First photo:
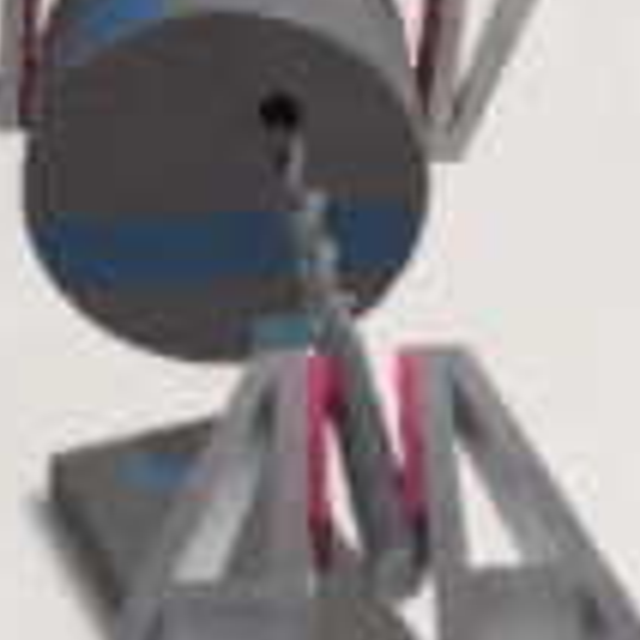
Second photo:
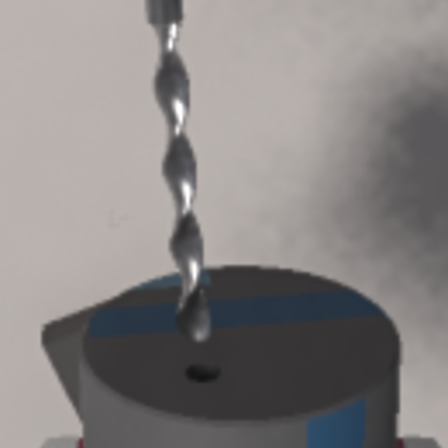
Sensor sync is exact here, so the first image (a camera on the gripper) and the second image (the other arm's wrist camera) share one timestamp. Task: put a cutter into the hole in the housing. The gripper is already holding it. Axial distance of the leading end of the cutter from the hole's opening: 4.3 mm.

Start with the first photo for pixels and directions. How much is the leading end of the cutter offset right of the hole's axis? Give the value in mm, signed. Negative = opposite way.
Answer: 0.7
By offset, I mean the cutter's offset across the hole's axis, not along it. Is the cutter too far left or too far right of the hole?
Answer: right
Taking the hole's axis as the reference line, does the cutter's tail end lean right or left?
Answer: right
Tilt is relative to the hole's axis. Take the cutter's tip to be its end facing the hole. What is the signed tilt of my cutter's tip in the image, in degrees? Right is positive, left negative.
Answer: -4.0°
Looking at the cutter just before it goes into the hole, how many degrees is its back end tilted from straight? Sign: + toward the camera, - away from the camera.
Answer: +4.8°
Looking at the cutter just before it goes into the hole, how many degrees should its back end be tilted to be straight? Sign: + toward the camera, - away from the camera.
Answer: -4.8°
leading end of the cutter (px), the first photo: (290, 143)
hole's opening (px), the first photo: (279, 114)
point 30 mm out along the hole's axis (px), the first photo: (291, 313)
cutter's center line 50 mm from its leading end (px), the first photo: (371, 472)
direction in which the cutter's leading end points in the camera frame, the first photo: [-0.11, -0.27, 0.96]
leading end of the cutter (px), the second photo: (194, 333)
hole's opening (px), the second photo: (202, 372)
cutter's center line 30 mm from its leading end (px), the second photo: (169, 61)
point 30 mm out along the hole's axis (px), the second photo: (197, 94)
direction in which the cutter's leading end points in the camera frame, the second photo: [0.06, 0.91, 0.41]
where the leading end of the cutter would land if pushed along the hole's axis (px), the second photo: (195, 370)
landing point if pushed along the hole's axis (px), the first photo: (288, 118)
